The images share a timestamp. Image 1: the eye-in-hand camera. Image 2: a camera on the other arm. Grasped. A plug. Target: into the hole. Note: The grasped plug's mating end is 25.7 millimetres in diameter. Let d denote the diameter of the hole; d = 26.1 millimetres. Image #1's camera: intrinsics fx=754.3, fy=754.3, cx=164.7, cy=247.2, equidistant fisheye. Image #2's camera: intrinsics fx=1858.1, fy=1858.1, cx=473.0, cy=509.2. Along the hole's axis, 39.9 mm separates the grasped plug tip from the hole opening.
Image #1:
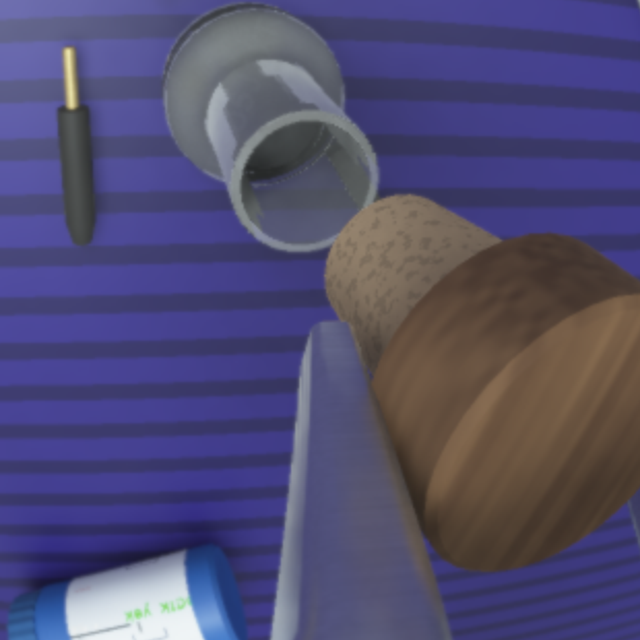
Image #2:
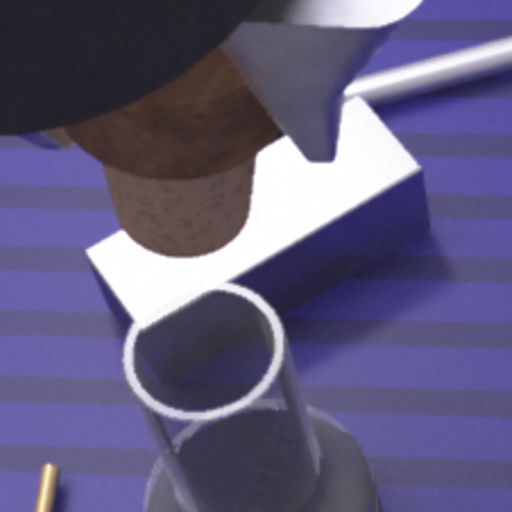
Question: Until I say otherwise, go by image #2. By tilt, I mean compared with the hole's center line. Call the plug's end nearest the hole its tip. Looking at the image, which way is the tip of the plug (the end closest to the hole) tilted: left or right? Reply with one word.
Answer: left
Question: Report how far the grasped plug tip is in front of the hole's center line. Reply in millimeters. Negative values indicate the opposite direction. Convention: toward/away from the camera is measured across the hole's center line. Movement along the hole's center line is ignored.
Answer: -1
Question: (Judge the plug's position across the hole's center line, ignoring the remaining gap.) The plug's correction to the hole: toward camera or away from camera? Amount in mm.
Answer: Toward camera, 1 mm.
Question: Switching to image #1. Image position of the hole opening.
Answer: (306, 184)
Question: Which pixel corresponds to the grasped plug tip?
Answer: (392, 264)
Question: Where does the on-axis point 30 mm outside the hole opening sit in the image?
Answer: (347, 254)
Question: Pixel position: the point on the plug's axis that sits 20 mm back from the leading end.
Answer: (461, 332)
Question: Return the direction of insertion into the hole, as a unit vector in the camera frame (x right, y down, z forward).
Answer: [-0.05, -0.44, 0.89]
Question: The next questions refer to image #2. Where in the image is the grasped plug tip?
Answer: (183, 203)
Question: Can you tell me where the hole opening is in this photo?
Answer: (203, 349)
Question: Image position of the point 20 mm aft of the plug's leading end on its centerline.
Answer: (177, 124)
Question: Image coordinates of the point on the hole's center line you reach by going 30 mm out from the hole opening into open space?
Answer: (168, 254)
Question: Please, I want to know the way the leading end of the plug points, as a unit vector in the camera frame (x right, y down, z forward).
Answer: [-0.09, 0.46, 0.88]
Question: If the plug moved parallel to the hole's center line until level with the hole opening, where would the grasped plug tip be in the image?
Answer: (227, 334)
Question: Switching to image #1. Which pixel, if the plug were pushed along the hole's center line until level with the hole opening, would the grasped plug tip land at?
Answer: (327, 168)
